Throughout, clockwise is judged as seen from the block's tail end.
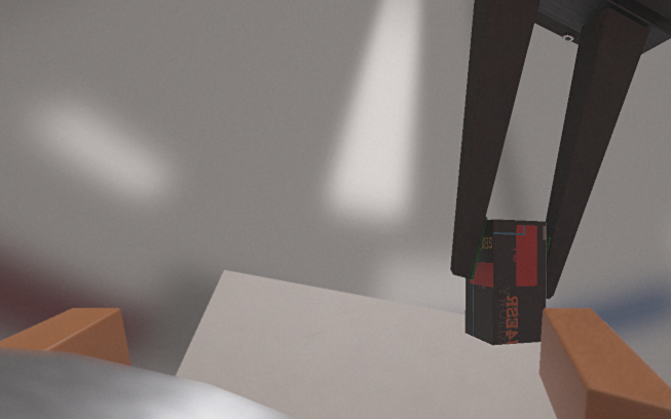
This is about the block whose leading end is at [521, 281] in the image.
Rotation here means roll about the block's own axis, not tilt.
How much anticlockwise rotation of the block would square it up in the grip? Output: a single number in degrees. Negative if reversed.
14
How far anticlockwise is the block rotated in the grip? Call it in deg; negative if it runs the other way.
-14
